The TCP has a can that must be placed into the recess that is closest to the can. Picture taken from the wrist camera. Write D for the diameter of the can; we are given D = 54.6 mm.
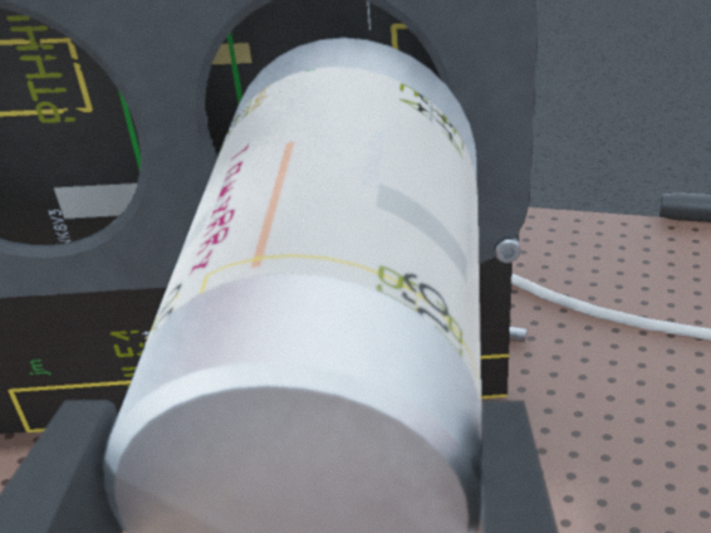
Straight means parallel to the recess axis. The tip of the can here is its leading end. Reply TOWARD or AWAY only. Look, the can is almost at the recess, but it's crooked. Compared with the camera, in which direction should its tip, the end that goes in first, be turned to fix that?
AWAY

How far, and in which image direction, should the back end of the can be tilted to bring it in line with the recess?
6° to the right

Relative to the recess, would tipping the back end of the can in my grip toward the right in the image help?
Yes

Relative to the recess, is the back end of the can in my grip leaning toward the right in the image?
No

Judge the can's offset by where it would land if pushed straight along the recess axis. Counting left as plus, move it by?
6 mm

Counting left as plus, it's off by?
-6 mm

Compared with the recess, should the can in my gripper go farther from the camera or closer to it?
It should go closer to the camera.

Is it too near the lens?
No

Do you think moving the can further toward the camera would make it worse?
No
